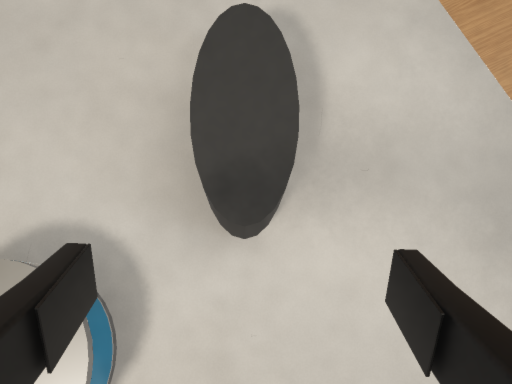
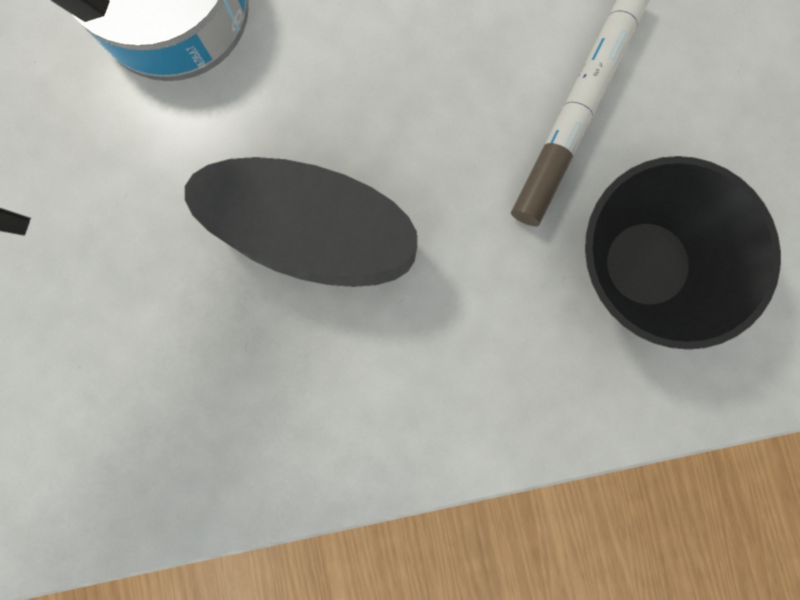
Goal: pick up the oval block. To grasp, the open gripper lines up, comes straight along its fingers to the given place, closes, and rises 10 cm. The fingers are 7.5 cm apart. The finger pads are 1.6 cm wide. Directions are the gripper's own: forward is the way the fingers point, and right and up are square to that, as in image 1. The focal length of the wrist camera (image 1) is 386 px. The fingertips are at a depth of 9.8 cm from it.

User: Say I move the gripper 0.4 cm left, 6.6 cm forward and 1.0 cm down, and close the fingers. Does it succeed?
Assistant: No

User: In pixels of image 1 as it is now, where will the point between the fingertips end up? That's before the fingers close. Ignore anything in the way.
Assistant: (234, 208)
